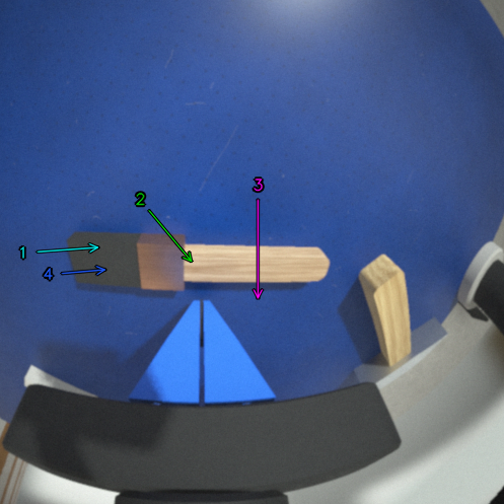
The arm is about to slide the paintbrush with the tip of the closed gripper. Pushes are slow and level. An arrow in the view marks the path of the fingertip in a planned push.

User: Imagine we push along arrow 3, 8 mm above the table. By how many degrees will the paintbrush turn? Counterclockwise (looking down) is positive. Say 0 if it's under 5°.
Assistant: -25

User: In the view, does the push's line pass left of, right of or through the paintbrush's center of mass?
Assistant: Right of it

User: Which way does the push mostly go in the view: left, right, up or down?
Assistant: down

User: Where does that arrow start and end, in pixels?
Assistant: From [257, 199] to [257, 297]
